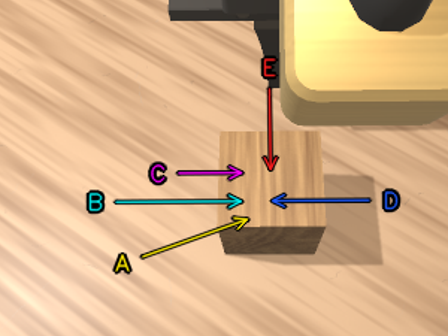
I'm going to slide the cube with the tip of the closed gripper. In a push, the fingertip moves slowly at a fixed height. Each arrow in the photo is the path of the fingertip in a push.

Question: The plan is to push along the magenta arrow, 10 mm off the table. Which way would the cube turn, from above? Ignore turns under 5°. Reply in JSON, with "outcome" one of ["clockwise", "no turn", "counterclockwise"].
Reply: {"outcome": "clockwise"}
